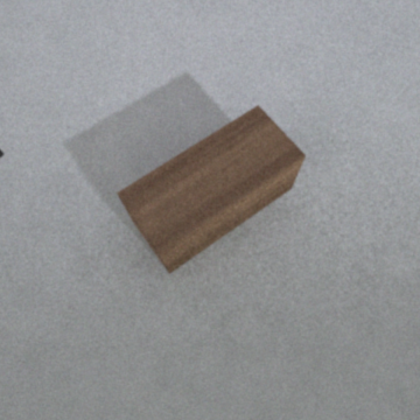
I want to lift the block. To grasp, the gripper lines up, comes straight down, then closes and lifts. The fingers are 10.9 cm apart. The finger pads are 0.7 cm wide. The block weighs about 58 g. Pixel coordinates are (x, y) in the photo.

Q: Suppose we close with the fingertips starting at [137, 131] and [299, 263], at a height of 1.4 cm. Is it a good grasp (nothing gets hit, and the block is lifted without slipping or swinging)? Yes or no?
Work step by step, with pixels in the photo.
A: Way in: clear.
The fingers overlap it by 2.1 cm from their tips.
Width at the pads: 3.6 cm
Once gripped, the pads press on it about 10° from head-on.
Weight: about 58 g
Center of mass: [213, 190], 0.0 cm horizontally from the middle of where it's gripped
The pads can hold that.
Answer: Yes
